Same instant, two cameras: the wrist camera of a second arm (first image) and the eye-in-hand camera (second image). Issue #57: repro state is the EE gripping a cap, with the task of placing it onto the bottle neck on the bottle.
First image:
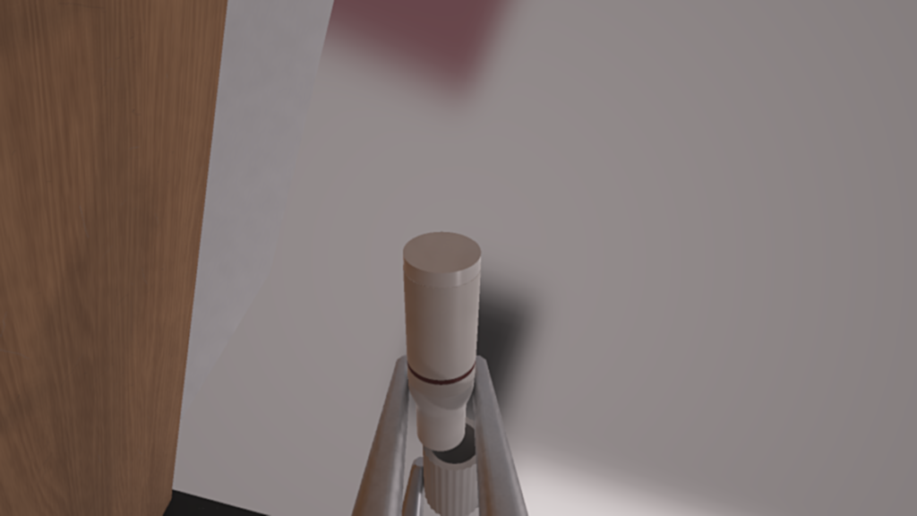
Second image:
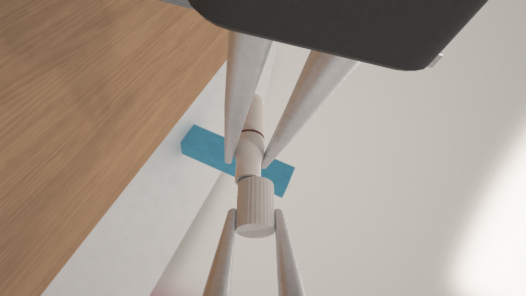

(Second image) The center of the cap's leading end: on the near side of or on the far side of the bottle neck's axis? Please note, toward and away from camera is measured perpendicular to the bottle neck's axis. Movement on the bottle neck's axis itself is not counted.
Near side
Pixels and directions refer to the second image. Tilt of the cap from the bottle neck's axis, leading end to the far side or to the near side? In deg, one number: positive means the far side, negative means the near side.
-2.0
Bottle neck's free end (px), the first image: (440, 431)
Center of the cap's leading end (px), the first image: (454, 441)
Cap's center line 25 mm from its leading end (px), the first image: (453, 489)
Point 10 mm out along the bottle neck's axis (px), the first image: (440, 452)
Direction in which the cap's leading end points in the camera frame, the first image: [0.01, -0.82, -0.57]
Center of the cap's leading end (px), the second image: (255, 185)
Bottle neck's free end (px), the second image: (247, 181)
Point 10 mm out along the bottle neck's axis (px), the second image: (247, 198)
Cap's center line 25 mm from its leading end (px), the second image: (255, 230)
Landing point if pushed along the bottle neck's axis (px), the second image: (256, 181)
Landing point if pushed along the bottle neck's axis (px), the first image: (454, 435)
